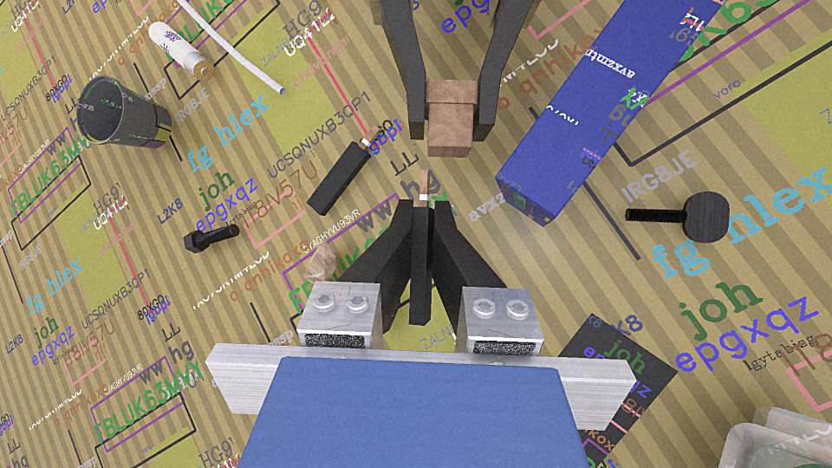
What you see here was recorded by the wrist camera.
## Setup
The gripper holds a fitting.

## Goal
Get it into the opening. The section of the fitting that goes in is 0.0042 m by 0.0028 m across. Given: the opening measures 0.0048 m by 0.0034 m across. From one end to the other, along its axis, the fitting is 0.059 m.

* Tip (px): (425, 170)
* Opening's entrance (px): (448, 152)
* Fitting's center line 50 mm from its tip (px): (420, 298)
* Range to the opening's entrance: 14.4 cm
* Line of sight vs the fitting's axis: 79°
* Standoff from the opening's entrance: 7.7 mm
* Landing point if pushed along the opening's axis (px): (426, 151)
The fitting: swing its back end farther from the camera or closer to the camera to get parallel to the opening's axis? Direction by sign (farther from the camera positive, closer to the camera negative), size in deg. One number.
0
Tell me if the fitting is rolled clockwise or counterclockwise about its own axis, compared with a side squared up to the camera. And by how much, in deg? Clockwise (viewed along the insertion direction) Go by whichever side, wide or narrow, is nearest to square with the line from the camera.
Unclear from this view: probably between 9° clockwise and 35° counterclockwise. A closer look or another angle would help.
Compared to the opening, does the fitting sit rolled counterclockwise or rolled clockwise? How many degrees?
Can't tell exactly from this view: probably between 14° clockwise and 29° counterclockwise. I'd look again from closer, or from another side.
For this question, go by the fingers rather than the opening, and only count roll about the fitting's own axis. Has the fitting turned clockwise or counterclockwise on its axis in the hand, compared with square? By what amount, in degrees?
Hard to tell from this view: somewhere between 11° clockwise and 33° counterclockwise. I'd look again from closer, or from another side.
